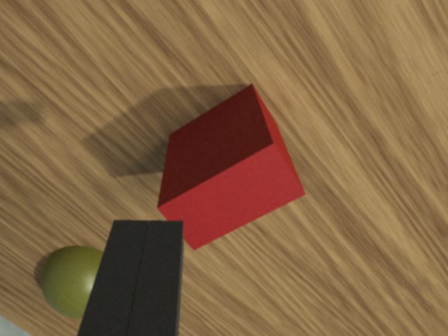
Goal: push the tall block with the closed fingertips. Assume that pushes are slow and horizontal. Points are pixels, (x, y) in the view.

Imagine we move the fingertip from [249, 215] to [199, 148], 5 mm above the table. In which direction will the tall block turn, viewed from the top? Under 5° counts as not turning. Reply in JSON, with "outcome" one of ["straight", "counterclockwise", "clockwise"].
{"outcome": "clockwise"}
